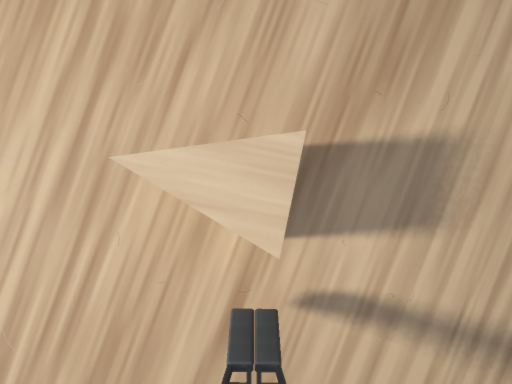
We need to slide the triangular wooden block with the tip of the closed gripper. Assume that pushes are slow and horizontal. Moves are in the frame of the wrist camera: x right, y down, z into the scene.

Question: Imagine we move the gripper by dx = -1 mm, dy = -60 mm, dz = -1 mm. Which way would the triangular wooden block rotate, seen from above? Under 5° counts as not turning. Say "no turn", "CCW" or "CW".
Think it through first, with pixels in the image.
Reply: The push goes from [254, 313] to [252, 166].
In the image, it goes mostly up.
The center of mass is at [235, 183].
The push's line passes right of the center of mass.
Pushing up, right of the center of mass, turns it counterclockwise.
Answer: CCW

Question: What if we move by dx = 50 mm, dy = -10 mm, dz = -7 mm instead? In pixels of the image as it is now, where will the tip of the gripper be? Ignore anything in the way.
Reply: [386, 294]
